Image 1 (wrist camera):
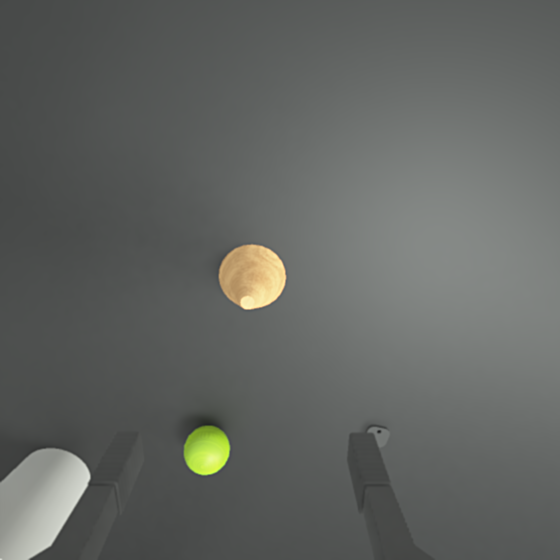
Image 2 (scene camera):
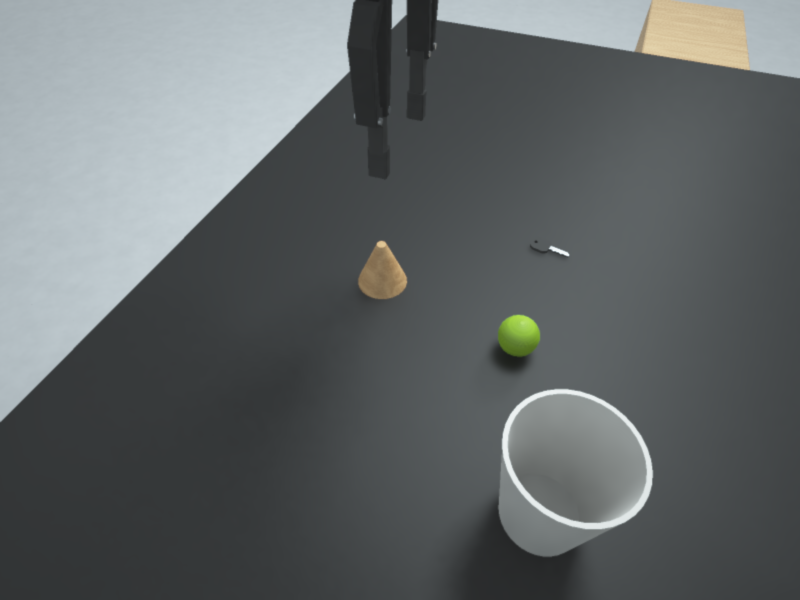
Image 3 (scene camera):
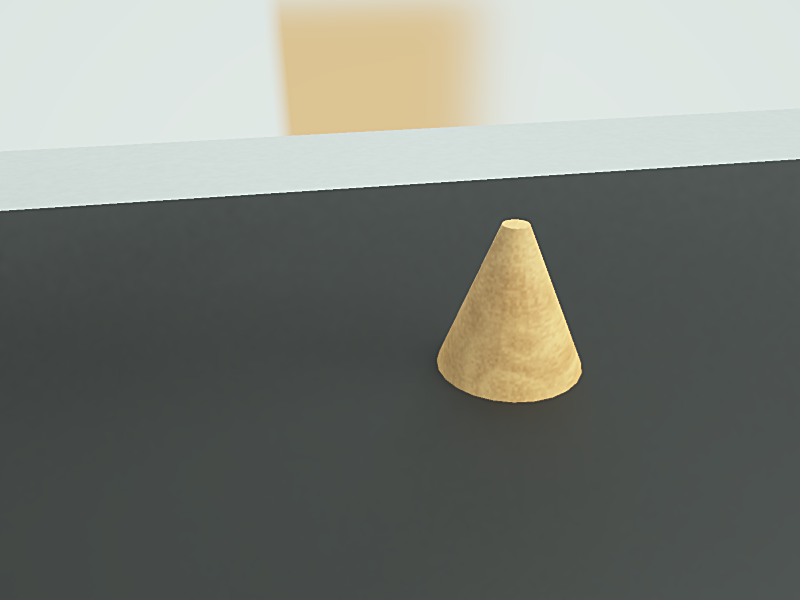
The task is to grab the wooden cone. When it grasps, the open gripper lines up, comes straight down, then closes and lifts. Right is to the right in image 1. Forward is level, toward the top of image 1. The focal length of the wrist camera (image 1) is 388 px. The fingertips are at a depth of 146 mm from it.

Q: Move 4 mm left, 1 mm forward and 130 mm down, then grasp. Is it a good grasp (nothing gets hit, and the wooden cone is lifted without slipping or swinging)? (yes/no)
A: no

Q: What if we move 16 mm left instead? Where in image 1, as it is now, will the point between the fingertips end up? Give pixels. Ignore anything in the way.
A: [203, 447]

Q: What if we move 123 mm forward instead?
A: [233, 86]

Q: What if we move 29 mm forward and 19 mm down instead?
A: [247, 352]

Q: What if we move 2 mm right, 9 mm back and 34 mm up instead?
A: [246, 554]

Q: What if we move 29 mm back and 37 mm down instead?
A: [252, 439]

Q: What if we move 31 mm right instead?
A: [328, 446]

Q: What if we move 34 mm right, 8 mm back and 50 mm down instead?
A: [320, 386]

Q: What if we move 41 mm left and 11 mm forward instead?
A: [132, 424]
